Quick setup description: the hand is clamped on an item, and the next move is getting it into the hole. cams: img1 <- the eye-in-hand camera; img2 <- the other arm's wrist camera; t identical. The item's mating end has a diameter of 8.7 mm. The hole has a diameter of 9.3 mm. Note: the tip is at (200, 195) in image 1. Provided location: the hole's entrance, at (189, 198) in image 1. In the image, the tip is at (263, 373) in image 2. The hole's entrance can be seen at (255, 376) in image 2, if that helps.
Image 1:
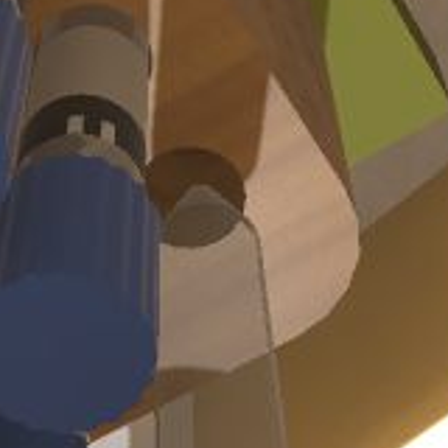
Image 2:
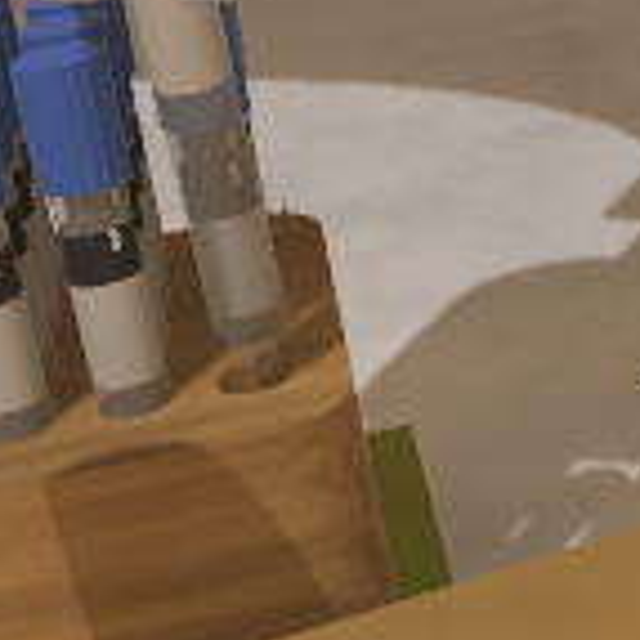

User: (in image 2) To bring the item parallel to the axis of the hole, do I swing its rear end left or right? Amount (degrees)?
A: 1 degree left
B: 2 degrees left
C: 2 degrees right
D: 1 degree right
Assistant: C

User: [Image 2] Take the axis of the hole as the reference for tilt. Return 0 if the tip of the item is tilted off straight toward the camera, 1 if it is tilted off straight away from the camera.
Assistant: 1

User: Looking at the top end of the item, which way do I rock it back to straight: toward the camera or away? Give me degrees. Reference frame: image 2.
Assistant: Away from the camera, 5°
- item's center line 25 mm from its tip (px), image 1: (216, 390)
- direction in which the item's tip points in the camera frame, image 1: [0.00, -0.65, 0.76]
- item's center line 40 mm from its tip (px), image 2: (187, 54)
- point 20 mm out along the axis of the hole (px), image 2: (220, 215)
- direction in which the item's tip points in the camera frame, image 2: [0.11, 0.84, 0.53]
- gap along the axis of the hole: 0.3 mm
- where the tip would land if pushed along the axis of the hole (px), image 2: (263, 375)
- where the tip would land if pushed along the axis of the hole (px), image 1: (200, 194)

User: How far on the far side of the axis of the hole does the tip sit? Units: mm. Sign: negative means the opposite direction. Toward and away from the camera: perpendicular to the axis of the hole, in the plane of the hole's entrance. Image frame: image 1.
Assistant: -0.4
